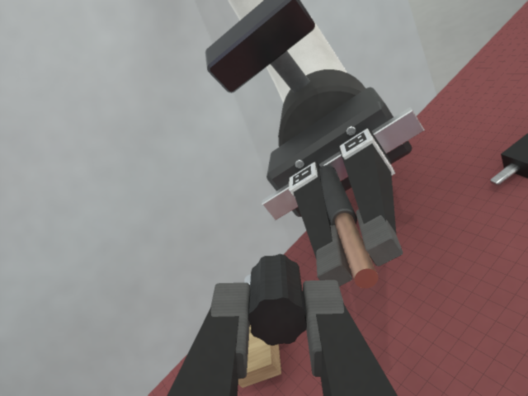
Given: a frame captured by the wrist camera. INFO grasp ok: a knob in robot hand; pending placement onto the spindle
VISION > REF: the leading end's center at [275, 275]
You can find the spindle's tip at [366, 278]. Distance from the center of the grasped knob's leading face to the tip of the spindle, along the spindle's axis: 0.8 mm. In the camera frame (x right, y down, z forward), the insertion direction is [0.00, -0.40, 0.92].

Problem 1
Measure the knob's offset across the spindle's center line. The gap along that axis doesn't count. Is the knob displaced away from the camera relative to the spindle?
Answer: No

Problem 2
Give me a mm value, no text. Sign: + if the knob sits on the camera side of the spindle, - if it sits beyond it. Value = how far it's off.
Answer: 9

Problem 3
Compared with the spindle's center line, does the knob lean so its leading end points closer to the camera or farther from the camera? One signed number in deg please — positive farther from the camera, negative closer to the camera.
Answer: 2

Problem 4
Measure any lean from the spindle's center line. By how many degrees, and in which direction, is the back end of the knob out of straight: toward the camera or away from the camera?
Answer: 2°, toward the camera

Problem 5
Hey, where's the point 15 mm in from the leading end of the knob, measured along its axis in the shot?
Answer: [276, 303]

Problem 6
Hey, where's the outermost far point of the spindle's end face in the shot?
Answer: [367, 288]

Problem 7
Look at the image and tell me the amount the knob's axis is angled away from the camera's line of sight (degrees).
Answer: 33

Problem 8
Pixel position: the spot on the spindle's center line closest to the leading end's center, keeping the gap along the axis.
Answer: [366, 279]

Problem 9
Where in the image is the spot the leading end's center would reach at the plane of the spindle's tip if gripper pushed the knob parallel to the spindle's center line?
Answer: [275, 273]

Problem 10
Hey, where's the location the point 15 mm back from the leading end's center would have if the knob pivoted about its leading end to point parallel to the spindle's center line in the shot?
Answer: [277, 304]
